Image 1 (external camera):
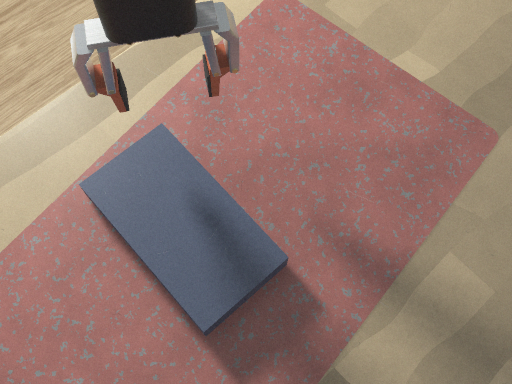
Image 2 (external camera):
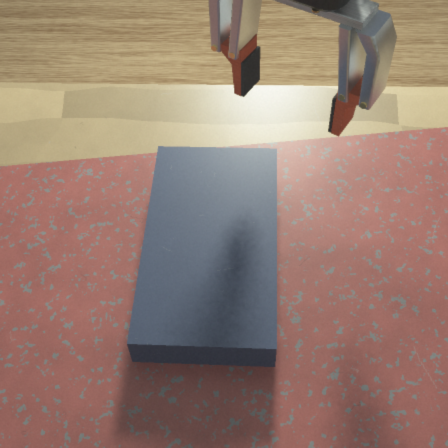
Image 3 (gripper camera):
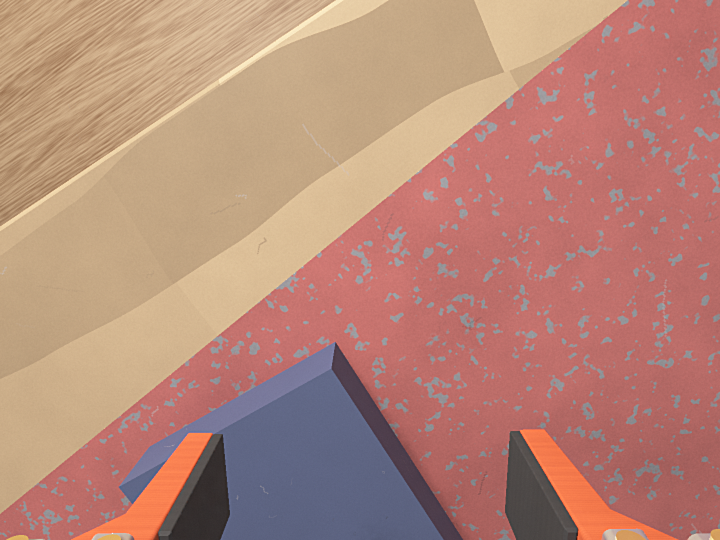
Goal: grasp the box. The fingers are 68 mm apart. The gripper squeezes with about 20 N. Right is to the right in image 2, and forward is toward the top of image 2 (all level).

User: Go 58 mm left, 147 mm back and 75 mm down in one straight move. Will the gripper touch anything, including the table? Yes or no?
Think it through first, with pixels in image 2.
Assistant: Path of the gripper's tip: (292, 105) to (213, 340)
Height above the table: 79 mm to 4 mm
After 124 mm, a finger hits the box at (187, 257).
Answer: Yes
